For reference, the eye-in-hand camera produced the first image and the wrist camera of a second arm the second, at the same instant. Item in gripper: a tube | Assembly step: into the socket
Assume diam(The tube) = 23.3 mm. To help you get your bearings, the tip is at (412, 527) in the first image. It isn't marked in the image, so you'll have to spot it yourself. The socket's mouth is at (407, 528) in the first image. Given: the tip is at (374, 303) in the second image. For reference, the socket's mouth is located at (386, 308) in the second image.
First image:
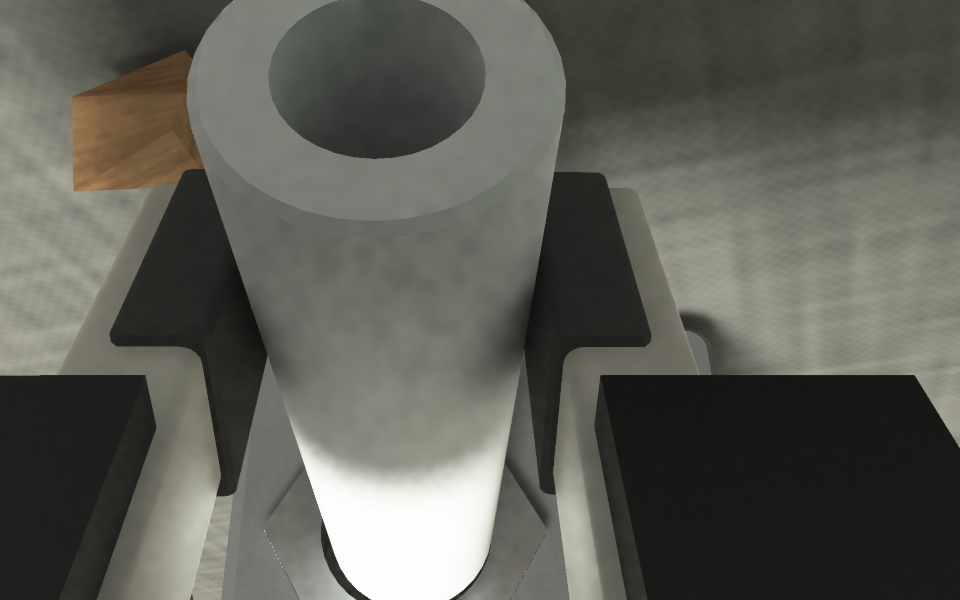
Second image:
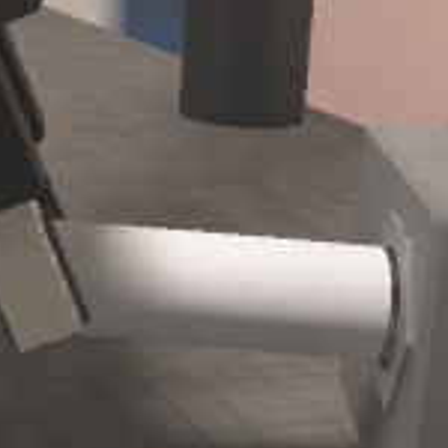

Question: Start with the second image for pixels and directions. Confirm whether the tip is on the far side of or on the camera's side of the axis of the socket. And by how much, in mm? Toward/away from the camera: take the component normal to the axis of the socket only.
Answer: 0 mm
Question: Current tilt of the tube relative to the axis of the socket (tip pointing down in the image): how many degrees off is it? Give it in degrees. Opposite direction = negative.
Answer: 1
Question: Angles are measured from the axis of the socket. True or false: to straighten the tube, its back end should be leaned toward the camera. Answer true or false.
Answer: false
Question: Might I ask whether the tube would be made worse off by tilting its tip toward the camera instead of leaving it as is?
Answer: No
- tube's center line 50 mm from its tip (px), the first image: (401, 384)
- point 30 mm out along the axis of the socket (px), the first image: (415, 448)
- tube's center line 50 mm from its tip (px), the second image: (126, 282)
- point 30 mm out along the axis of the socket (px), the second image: (234, 297)
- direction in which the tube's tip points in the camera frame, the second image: [0.99, 0.08, -0.10]
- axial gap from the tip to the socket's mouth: 2 mm
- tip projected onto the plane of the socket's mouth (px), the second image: (386, 304)
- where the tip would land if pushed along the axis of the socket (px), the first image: (411, 532)
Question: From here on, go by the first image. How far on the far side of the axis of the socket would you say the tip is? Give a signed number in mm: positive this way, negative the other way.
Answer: -1
